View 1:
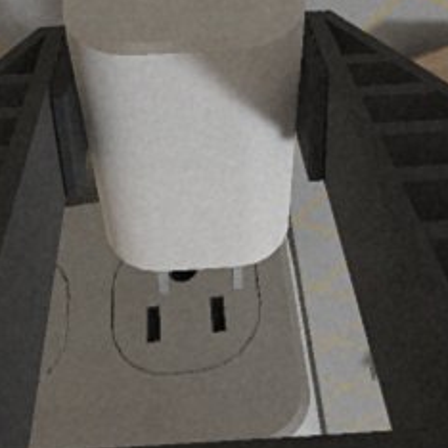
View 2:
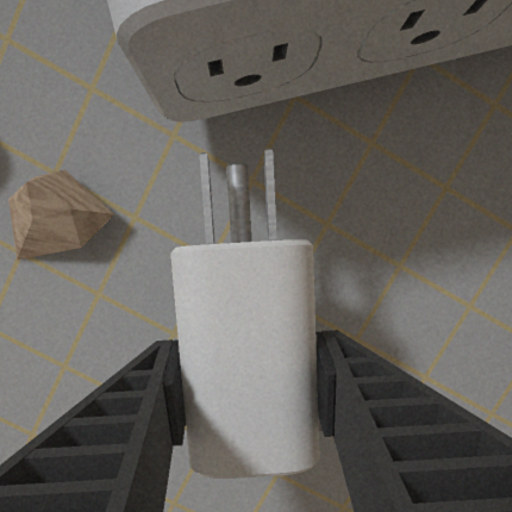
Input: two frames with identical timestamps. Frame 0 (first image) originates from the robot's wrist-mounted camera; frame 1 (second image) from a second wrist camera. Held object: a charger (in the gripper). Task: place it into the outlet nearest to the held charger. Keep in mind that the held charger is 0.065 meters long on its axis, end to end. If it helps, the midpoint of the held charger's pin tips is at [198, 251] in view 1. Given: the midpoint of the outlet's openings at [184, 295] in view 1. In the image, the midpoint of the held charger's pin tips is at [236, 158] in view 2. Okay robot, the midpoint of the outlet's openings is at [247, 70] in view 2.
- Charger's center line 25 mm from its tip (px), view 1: [193, 165]
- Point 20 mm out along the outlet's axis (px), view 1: [161, 240]
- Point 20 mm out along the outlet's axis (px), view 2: [268, 172]
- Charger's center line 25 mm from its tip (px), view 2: [243, 280]
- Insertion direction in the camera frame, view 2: [-0.22, -0.95, -0.21]
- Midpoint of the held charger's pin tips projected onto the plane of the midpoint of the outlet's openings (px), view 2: [218, 75]
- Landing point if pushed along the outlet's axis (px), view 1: [214, 295]

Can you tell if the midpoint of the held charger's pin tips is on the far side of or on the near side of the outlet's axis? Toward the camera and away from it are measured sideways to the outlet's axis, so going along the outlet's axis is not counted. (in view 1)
Near side

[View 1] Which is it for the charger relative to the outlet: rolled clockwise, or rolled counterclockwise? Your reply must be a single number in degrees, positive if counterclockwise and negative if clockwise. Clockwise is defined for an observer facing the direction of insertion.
-0.6

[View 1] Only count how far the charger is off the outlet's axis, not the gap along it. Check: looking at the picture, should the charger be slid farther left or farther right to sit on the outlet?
Farther left

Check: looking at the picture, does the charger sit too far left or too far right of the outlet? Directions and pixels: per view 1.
Too far right

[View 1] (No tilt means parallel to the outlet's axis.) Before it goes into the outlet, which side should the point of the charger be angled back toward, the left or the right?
It should be angled back toward the right.

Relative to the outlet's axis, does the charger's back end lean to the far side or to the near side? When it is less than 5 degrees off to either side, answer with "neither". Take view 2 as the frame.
neither
